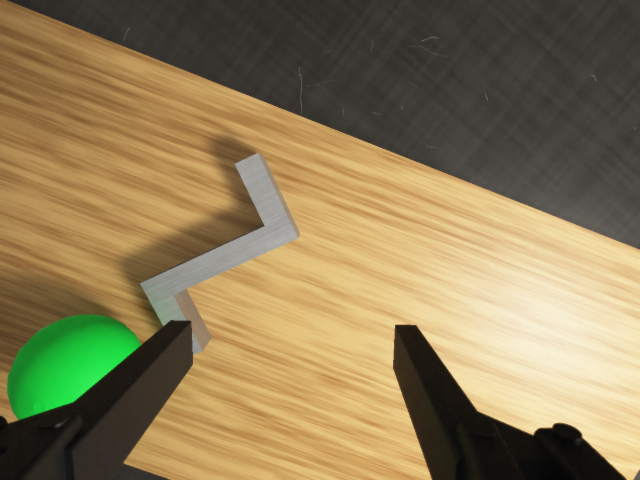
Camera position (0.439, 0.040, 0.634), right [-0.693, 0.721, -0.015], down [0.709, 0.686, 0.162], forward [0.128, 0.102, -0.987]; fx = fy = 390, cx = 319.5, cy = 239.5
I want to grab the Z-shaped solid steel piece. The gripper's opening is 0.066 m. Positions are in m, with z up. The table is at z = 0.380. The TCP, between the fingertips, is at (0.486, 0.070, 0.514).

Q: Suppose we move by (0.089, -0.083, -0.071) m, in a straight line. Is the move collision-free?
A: Yes
